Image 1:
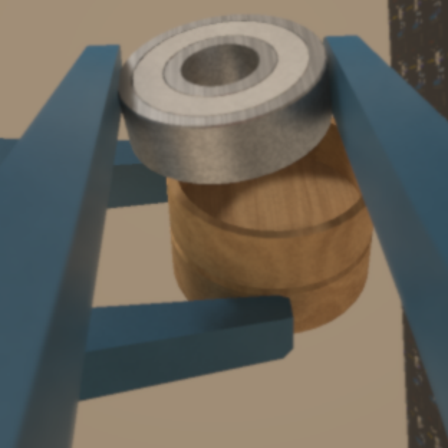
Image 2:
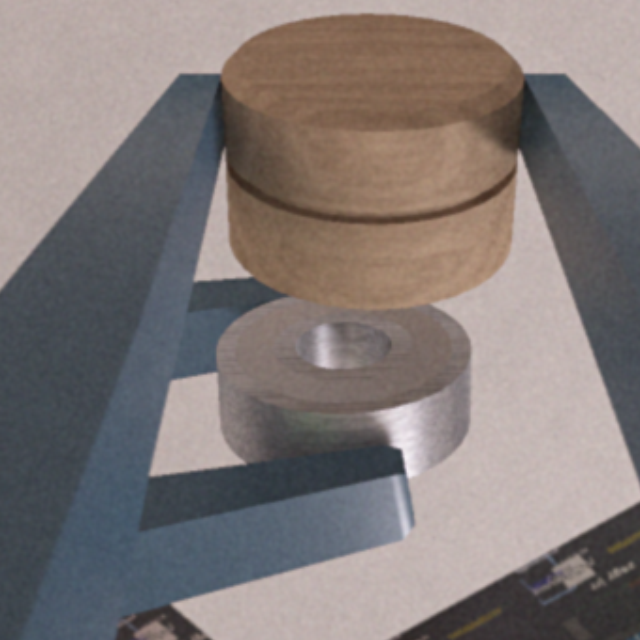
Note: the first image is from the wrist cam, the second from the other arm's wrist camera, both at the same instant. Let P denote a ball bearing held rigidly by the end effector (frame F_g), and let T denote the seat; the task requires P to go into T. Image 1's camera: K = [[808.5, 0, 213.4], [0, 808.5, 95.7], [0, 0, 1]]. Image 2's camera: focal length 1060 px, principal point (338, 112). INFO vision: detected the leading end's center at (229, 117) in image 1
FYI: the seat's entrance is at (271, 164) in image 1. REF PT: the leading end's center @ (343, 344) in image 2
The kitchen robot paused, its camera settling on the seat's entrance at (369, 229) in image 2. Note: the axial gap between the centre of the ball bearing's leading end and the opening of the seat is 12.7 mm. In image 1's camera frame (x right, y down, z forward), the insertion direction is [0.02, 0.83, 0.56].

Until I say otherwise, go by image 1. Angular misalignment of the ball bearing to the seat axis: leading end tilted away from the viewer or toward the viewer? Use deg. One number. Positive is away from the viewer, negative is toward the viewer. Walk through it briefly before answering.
Leading end at (229, 117)
10 mm back along its center line: (220, 64)
If it were straight, that would be at (228, 64)
The difference has a component of 0.2 px away from the viewer
At about 3.42 px/mm, that's 0.2 / 3.42 = 0.1 mm
Its back end leans asin(0.1 / 10) = 1° that way, so its leading end points toward the viewer
Answer: -1

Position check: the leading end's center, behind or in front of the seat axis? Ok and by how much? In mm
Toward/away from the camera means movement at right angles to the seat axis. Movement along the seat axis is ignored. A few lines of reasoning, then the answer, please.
Image 1: leading end at (229, 117), seat at (271, 164)
Image 2: leading end at (343, 344), seat at (369, 229)
Let g be the gap along the axis, d the offset away from image 1's camera, and s the offset to the right in image 1
s ≈ -7.0 mm
In image 1 it looks 7.2 mm out along the axis: 0.78 g + 0.62 d + 0.02 s = 7.2
In image 2 it looks -3.1 mm across the axis (right is positive): 0.99 d - 0.14 s = -3.1
Solving: g = 12.7 mm, d = -4.1 mm
Answer: 4.1 mm in front

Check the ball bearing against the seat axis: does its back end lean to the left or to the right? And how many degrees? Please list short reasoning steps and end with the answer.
Leading end at (229, 117)
10 mm back along its center line: (220, 64)
If it were straight, that would be at (228, 64)
The difference has a component of 8.8 px to the left
At about 6.51 px/mm, that's 8.8 / 6.51 = 1.4 mm
Its back end leans asin(1.4 / 10) = 8° that way, so its leading end points to the right
Answer: 8 deg left
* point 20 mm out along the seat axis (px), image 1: (273, 65)
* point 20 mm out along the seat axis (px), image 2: (367, 356)
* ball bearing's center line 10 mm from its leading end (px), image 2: (345, 413)
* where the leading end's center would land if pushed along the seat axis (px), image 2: (344, 259)
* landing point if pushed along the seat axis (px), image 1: (230, 179)

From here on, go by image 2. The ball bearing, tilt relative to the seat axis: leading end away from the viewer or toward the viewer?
away

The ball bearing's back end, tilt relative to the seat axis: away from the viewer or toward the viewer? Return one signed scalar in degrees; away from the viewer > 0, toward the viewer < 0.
-8
